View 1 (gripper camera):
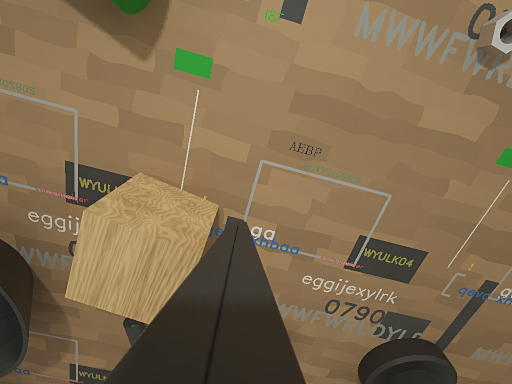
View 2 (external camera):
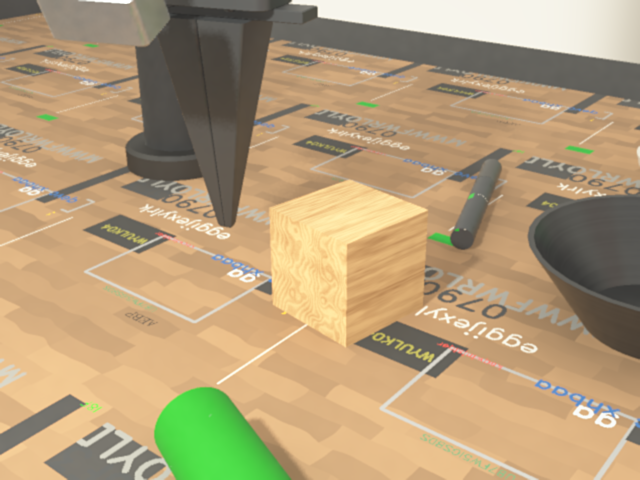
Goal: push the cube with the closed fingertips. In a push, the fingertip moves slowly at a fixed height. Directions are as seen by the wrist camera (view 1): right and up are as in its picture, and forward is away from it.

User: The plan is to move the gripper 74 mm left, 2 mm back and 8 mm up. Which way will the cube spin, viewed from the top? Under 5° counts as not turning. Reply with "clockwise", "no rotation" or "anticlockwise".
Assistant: anticlockwise

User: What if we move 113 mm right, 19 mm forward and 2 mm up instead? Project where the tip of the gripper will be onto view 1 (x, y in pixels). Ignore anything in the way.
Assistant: (420, 217)

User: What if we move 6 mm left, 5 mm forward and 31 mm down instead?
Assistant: (228, 277)
